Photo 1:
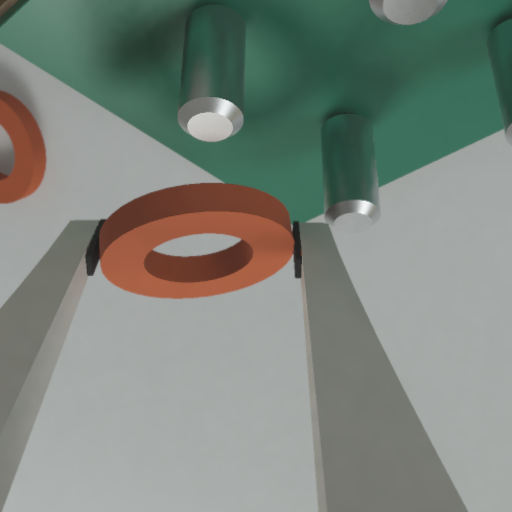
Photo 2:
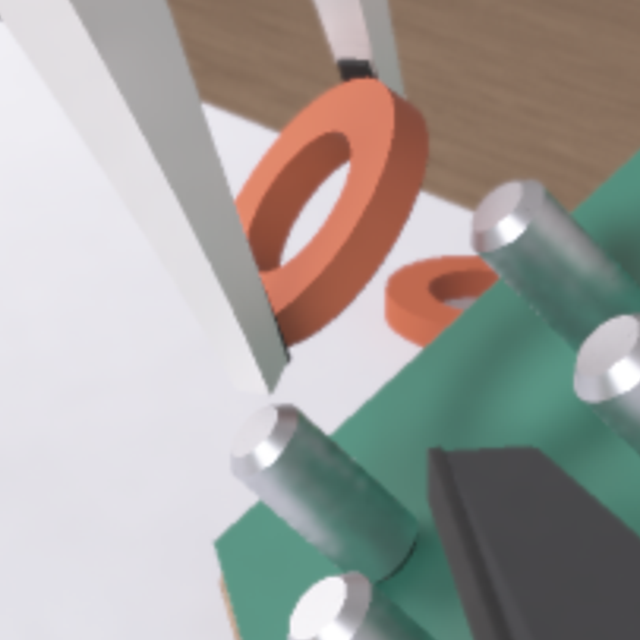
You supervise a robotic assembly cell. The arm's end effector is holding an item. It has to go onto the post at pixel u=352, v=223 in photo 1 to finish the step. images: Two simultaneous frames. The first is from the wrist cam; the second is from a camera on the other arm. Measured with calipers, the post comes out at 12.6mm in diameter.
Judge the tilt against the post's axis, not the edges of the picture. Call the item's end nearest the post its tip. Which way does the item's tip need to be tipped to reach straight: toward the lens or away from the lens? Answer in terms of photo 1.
Away from the lens, by 5°.

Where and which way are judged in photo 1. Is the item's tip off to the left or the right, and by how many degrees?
The left, 8°

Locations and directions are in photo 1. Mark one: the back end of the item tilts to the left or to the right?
right

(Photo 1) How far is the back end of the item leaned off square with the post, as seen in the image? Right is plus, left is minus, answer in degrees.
8°

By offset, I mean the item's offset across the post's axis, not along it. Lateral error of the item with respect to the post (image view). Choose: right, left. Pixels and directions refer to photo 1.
Left

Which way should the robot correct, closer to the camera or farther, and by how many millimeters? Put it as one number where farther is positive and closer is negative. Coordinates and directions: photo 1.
+2.2 mm

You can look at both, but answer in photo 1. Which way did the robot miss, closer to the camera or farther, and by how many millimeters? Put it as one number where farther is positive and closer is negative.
-2.2 mm
